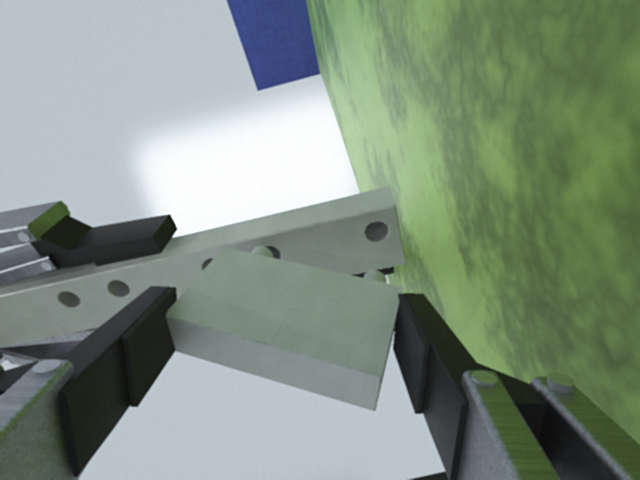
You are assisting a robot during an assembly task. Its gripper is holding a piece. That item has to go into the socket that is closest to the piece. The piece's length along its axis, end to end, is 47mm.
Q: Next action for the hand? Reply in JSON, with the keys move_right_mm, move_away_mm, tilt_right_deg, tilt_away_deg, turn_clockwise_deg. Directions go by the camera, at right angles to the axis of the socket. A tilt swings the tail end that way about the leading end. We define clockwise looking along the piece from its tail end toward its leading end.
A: {"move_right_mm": 1.5, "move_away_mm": -2.5, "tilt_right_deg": 17, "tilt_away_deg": -4, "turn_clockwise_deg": -17}
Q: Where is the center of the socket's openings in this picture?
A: [322, 244]
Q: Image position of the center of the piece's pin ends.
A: [317, 265]
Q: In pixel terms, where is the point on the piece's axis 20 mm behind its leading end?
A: [299, 300]
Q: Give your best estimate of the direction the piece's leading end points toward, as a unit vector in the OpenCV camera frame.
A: [0.31, -0.57, 0.76]
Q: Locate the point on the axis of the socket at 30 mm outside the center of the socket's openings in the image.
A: [321, 291]
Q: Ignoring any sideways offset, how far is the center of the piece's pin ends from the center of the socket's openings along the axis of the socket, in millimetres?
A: 11 mm
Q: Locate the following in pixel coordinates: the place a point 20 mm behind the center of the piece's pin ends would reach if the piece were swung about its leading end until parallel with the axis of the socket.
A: [317, 299]
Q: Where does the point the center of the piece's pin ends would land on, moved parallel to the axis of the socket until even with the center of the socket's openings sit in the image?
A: [318, 249]
